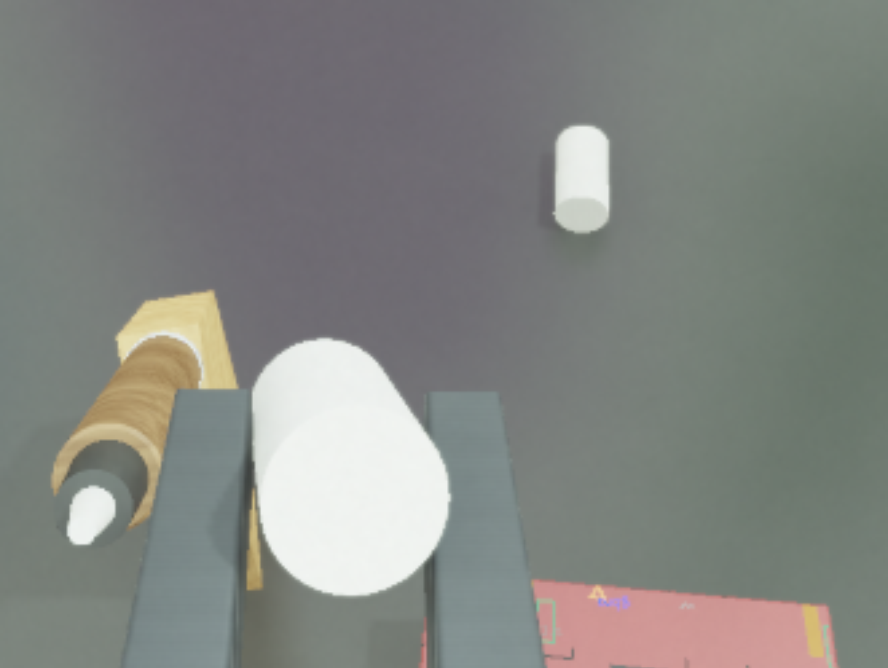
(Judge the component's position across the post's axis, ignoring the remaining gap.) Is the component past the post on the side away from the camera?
No
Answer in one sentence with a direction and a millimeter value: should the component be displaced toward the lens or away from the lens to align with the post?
It should be displaced 22 mm away from the lens.
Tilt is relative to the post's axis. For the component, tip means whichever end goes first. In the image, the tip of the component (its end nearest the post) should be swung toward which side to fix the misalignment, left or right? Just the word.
right
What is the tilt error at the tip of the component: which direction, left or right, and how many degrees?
Left, 4°
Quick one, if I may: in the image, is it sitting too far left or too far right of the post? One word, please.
right
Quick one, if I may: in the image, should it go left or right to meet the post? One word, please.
left
